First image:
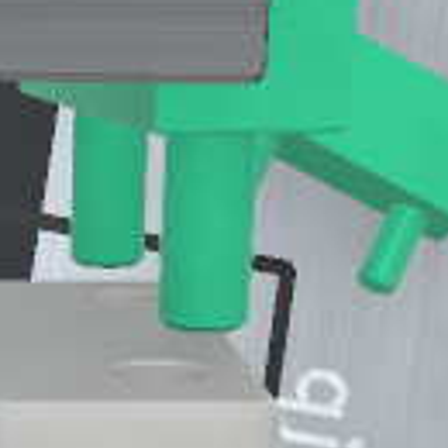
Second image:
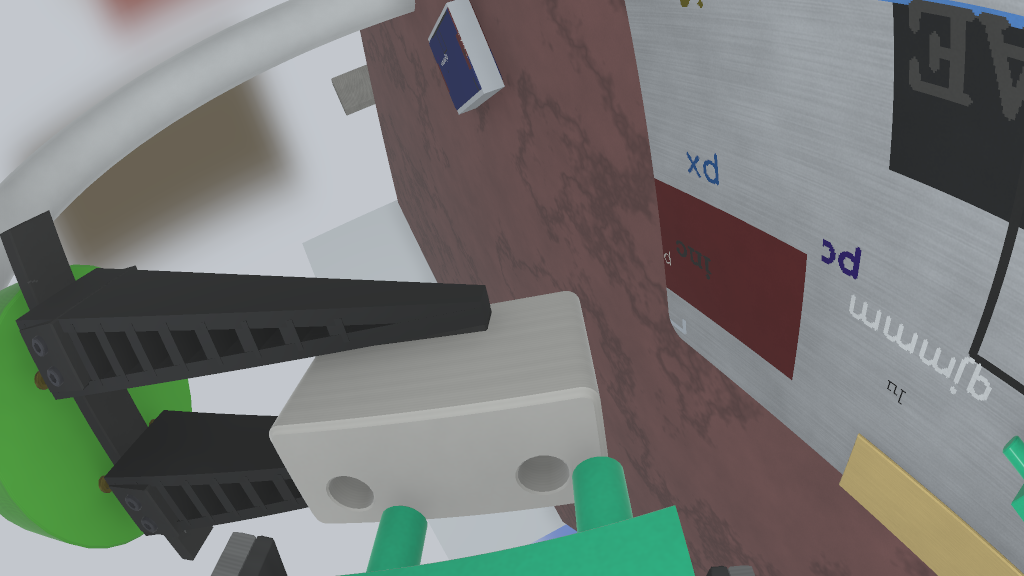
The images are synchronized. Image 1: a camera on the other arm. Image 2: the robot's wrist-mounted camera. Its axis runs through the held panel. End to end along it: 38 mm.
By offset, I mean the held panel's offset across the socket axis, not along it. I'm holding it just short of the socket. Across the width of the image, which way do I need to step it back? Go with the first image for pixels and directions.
To the left.

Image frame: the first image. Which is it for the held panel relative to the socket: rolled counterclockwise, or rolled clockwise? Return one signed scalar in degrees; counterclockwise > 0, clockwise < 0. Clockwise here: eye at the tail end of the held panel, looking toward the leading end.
10

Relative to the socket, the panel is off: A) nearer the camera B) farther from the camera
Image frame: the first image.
B

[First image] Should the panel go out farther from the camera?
No
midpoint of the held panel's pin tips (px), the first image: (150, 291)
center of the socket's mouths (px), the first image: (139, 329)
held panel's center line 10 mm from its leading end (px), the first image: (154, 179)
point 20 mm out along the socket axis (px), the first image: (148, 90)
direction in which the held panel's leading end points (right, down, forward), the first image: [0.00, 0.95, 0.32]
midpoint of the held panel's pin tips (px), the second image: (496, 498)
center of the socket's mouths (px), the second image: (442, 487)
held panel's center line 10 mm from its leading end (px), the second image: (492, 551)
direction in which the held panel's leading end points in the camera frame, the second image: [0.02, -0.40, 0.92]
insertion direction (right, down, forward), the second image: [0.02, -0.40, 0.92]
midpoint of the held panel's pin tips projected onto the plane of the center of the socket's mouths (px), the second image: (496, 490)
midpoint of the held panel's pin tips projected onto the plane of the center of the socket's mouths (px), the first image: (149, 311)

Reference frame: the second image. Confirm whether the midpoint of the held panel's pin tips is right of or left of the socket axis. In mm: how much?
8 mm right

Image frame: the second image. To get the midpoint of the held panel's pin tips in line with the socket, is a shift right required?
no
